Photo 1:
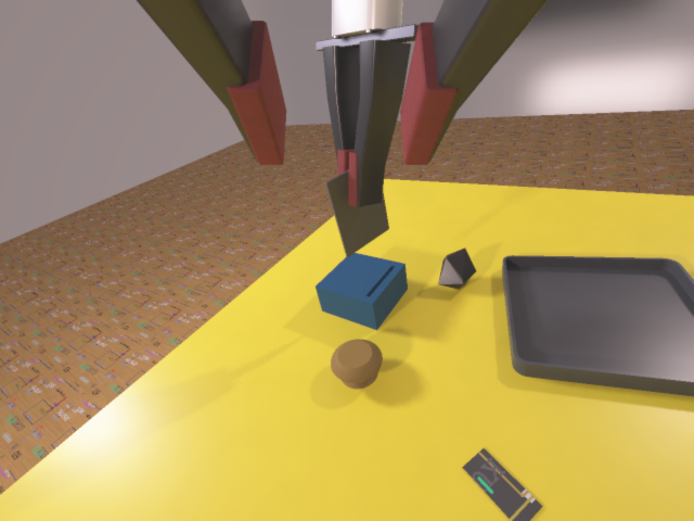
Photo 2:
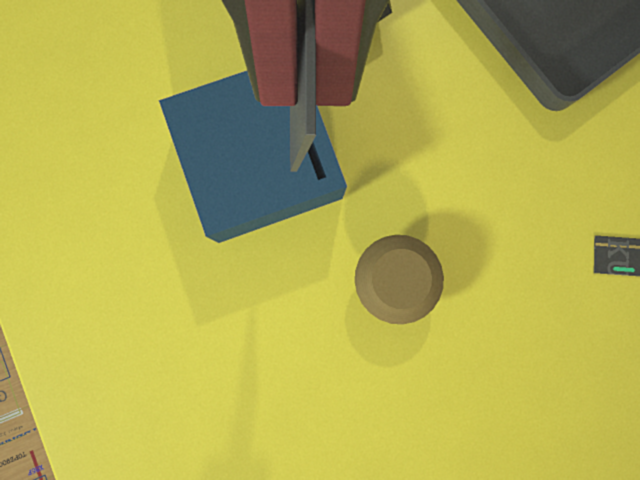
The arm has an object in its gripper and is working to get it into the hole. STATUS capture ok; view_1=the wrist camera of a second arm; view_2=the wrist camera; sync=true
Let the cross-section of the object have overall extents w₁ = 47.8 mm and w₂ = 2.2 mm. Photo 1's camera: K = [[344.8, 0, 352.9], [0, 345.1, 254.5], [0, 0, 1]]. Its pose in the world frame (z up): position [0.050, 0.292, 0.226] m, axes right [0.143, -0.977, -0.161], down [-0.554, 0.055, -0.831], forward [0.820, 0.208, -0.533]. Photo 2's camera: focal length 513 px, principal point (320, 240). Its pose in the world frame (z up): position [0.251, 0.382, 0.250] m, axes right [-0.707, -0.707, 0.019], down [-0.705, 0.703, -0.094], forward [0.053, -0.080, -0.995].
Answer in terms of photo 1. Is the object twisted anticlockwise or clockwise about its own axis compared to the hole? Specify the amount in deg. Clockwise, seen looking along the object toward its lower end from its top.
clockwise, 20°
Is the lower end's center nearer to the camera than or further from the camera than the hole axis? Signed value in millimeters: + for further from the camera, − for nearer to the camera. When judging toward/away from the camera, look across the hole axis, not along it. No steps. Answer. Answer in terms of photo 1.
-1.0
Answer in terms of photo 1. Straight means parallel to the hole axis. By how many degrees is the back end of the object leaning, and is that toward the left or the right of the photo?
3°, toward the left.
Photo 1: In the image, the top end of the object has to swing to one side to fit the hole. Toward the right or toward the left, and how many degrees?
Toward the right, 3°
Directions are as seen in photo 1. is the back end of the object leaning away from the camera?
no
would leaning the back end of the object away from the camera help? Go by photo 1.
yes
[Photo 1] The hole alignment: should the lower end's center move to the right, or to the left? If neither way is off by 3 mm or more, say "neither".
right
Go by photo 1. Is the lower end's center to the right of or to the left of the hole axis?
left
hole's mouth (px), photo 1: (381, 280)
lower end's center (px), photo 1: (368, 242)
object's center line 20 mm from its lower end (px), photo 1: (364, 223)
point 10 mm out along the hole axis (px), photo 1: (380, 271)
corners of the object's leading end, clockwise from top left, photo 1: (346, 256), (387, 228), (389, 229), (347, 257)
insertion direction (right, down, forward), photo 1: [0.16, 0.83, 0.53]
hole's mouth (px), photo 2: (302, 126)
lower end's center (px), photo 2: (293, 103)
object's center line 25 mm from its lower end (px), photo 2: (297, 83)
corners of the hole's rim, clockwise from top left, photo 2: (279, 75), (287, 72), (326, 177), (318, 180)
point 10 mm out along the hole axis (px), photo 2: (302, 118)
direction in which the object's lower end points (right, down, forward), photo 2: [-0.10, -0.02, 0.99]
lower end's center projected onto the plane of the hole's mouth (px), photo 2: (296, 138)
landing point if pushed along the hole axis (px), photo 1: (374, 281)
